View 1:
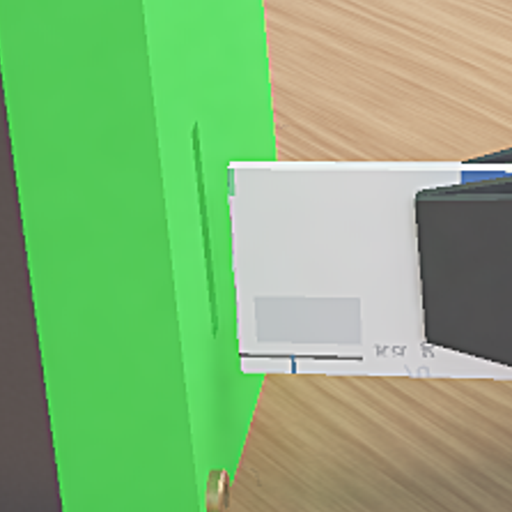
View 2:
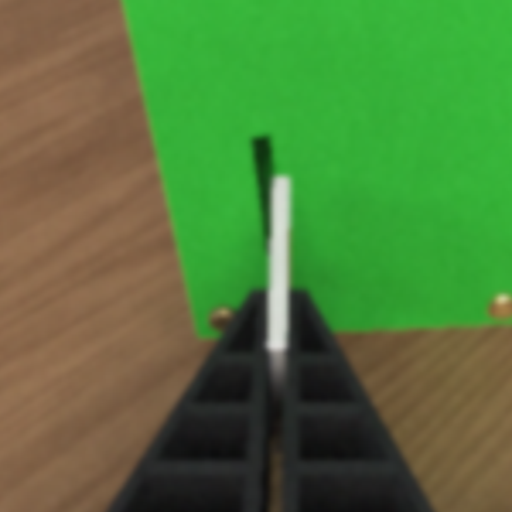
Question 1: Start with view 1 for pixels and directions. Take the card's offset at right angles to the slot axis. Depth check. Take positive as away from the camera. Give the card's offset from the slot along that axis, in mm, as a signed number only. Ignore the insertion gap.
+4.1
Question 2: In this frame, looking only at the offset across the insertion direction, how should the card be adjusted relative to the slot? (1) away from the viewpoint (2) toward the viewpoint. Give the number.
2
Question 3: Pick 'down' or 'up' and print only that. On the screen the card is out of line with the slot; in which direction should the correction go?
up
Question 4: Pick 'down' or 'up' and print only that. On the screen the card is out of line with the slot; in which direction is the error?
down
